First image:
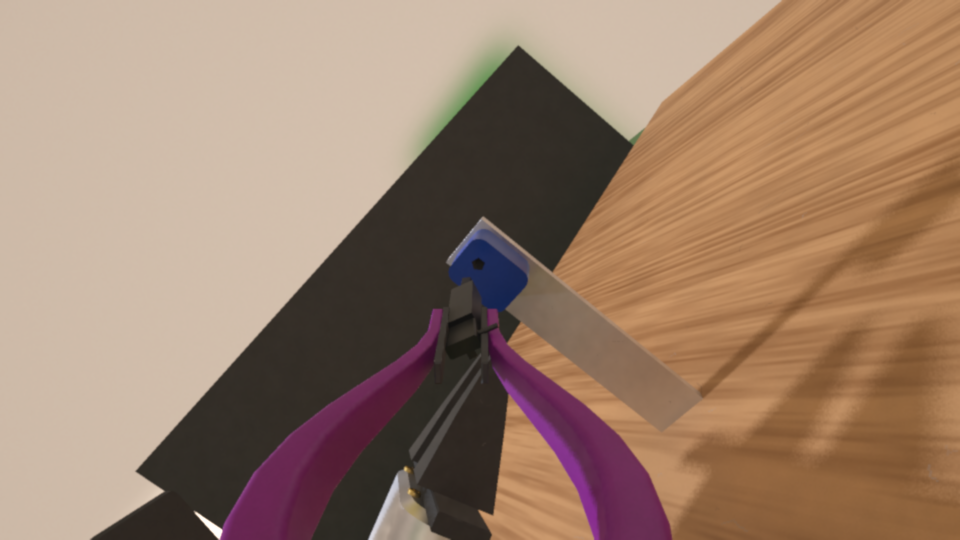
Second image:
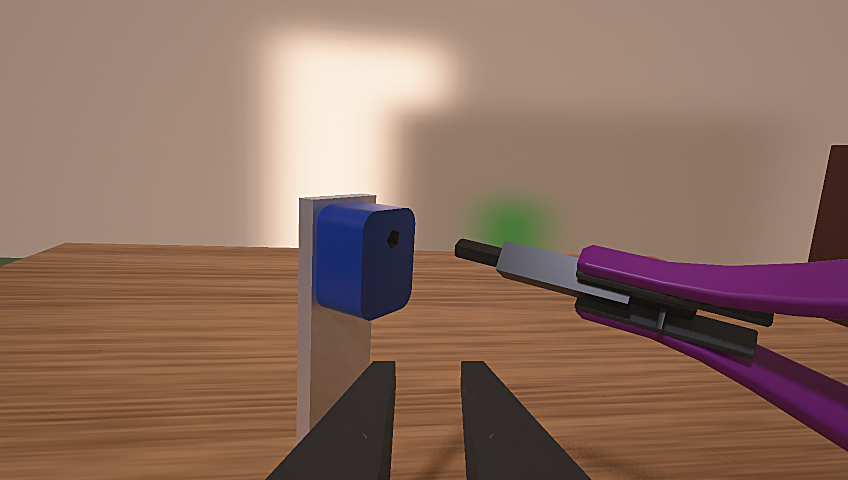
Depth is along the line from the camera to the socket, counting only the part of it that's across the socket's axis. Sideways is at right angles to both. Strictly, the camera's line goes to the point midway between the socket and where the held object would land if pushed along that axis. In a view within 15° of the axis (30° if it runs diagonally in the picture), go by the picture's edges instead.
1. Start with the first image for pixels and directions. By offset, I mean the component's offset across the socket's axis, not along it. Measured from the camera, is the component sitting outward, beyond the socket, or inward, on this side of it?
Outward
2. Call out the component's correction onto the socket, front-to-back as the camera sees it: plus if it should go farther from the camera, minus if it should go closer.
-0.7 mm
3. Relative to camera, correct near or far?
Near
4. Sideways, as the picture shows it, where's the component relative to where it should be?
Too far left
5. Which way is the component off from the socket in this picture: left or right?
left
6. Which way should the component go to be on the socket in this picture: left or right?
right
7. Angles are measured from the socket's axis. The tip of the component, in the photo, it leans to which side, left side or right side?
left
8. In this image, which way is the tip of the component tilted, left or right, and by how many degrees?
Left, 7 degrees
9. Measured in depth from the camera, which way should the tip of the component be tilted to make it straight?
Toward the camera
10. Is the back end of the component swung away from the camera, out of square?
No
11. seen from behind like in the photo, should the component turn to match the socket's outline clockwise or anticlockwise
anticlockwise
